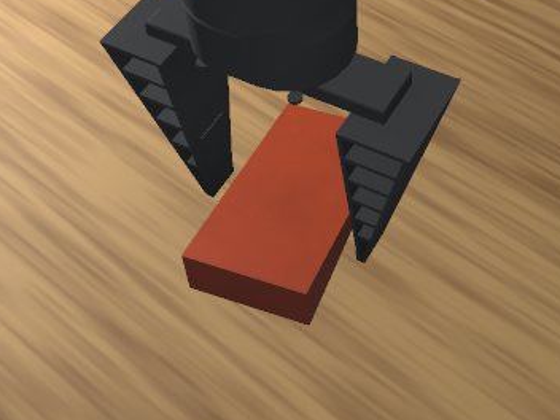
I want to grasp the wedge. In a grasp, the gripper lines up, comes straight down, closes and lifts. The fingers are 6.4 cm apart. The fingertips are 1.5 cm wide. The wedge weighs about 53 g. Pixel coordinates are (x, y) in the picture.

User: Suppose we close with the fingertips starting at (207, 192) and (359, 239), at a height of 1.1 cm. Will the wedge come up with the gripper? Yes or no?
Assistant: Yes
